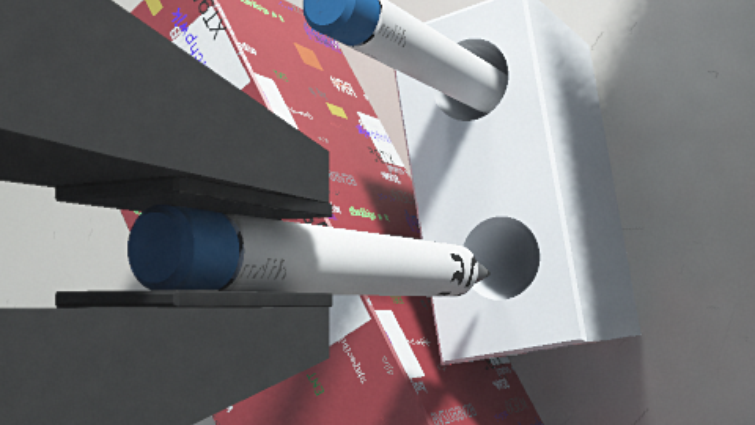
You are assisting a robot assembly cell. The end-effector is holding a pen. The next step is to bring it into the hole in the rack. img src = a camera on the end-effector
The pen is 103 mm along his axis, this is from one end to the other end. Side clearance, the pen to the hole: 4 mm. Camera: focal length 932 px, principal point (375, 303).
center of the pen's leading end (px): (488, 273)
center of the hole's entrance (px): (499, 258)
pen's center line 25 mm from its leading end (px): (439, 269)
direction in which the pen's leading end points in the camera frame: [0.48, 0.00, 0.88]
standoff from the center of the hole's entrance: 5 mm
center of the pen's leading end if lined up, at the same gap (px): (491, 257)
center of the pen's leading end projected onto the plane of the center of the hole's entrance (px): (496, 274)
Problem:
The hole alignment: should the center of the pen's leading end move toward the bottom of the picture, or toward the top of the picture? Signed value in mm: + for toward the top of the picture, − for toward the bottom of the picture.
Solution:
+3
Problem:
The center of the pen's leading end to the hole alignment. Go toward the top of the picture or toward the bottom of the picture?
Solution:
up
